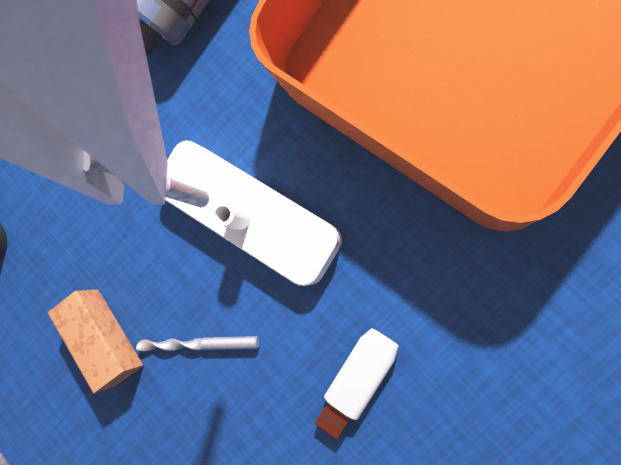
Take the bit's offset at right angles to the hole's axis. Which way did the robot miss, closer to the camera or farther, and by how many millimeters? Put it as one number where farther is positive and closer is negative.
-10.8 mm
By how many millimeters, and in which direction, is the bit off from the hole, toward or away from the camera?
10.8 mm toward the camera
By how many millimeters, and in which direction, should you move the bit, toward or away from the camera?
10.8 mm away from the camera
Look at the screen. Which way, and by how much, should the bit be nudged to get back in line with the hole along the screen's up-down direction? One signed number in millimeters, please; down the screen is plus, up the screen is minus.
+3.3 mm
